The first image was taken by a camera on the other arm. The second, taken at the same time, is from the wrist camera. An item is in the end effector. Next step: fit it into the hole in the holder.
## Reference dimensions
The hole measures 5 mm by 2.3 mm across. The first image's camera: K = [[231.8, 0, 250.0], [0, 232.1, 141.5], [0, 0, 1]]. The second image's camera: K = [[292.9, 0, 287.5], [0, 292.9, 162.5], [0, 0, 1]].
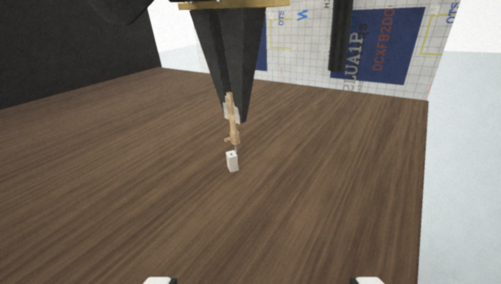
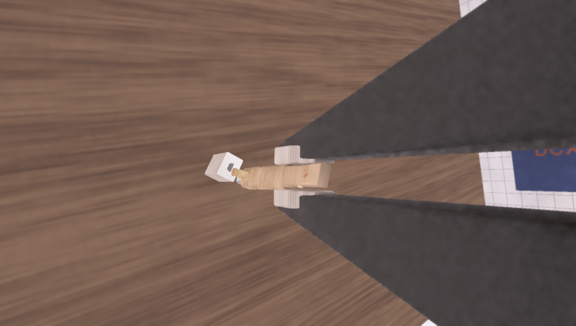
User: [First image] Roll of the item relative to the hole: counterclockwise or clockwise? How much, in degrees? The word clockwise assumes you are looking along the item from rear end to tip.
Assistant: Hard to tell from this view: somewhere between 0 degrees and 28 degrees counterclockwise. I'd look again from closer, or from another side.
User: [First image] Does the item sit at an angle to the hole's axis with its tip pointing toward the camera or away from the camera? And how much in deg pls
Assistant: 1 degree toward
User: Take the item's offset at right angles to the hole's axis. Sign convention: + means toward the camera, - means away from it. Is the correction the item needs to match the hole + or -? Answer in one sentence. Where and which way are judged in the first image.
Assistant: The correction is -.
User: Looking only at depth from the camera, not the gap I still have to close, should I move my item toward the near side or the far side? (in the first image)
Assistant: Toward the far side.
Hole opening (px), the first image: (231, 154)
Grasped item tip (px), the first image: (236, 151)
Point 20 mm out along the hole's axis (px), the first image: (229, 137)
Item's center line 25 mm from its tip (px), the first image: (234, 130)
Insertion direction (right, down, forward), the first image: [0.06, 0.86, 0.51]
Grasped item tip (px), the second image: (238, 179)
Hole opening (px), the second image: (230, 167)
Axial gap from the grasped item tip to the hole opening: 4 mm
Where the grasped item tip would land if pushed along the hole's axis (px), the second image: (235, 179)
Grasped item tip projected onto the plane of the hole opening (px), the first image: (236, 155)
